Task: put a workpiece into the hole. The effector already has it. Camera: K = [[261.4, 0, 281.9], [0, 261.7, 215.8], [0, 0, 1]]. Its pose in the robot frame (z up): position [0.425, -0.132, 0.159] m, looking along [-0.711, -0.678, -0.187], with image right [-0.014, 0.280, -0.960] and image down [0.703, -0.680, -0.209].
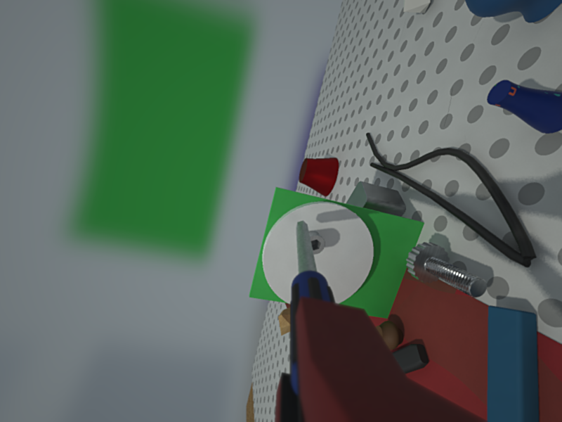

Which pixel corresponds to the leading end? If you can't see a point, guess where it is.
[301, 225]
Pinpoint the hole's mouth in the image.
[315, 244]
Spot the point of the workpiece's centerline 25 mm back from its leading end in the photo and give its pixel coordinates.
[303, 237]
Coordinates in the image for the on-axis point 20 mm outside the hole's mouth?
[322, 255]
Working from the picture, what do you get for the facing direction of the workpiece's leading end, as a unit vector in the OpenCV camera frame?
[0.03, -0.27, 0.96]
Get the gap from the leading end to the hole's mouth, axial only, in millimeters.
2 mm
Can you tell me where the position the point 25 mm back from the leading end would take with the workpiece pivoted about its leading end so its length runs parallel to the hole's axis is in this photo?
[309, 236]
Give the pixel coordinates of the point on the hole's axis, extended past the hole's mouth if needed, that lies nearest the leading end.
[315, 245]
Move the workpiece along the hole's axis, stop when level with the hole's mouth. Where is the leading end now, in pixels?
[301, 225]
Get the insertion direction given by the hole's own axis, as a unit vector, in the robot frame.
[-0.85, -0.52, 0.00]
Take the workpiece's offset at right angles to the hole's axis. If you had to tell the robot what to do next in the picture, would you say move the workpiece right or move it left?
I'd say move it right.
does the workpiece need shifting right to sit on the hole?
yes
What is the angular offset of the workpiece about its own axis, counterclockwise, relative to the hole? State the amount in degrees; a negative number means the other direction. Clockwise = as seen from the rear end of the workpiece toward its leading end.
2
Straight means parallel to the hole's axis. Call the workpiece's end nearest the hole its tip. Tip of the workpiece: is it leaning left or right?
Right.
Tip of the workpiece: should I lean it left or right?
Left.
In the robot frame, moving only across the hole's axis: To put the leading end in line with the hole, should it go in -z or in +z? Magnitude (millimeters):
-z, 15 mm
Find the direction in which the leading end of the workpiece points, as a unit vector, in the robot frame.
[-0.87, -0.46, -0.16]
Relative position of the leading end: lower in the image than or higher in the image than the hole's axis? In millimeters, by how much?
Higher, 16 mm
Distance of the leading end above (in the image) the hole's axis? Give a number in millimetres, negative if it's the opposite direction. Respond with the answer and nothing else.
16
